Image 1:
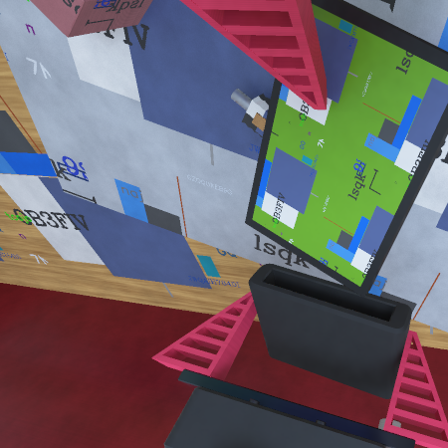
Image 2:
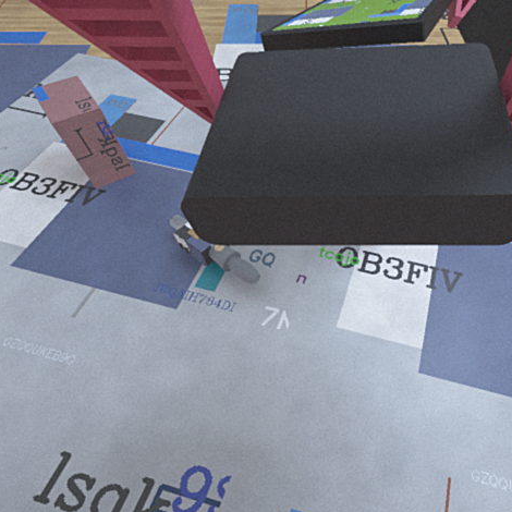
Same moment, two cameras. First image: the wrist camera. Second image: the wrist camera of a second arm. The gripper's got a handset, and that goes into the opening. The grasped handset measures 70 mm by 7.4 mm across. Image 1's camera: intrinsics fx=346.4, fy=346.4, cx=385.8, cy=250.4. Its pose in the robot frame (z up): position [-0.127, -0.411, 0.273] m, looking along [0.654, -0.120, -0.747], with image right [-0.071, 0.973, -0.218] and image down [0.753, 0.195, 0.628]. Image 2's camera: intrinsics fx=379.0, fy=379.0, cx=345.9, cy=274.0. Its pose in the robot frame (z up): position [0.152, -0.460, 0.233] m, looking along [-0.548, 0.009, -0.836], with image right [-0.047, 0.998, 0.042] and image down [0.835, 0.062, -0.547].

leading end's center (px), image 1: (306, 257)
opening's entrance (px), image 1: (327, 293)
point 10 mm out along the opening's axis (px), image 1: (326, 280)
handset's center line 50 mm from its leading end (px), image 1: (337, 165)
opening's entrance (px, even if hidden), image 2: (358, 73)
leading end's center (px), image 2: (336, 38)
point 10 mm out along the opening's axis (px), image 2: (359, 59)
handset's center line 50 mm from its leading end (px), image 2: (370, 12)
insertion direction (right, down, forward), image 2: [-0.05, 0.84, -0.54]
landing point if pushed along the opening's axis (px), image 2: (332, 71)
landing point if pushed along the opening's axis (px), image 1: (310, 289)
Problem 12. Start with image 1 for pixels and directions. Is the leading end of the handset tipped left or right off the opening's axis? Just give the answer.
left
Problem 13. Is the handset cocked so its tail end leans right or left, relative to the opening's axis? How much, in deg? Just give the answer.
right, 20°
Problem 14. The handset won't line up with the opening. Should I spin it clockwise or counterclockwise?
Spin it 7° counterclockwise.
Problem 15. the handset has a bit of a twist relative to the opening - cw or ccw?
cw
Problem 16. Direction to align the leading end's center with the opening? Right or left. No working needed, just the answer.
right
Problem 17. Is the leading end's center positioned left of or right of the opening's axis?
left
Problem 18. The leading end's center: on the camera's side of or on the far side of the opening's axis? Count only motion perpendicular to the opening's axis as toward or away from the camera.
far side
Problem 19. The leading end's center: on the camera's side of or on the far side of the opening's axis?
far side
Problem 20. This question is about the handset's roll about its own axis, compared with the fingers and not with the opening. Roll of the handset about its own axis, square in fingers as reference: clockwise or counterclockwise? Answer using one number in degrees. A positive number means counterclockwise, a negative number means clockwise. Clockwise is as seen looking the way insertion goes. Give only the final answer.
-22
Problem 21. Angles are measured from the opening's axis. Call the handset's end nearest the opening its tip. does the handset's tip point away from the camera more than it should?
no
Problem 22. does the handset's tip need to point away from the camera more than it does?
yes
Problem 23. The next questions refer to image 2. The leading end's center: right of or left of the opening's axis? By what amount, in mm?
left, 9.5 mm
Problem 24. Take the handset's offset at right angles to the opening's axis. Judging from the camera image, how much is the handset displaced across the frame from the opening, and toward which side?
9.5 mm toward the left
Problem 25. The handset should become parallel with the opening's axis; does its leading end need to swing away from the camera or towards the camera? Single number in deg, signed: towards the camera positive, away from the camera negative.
-11
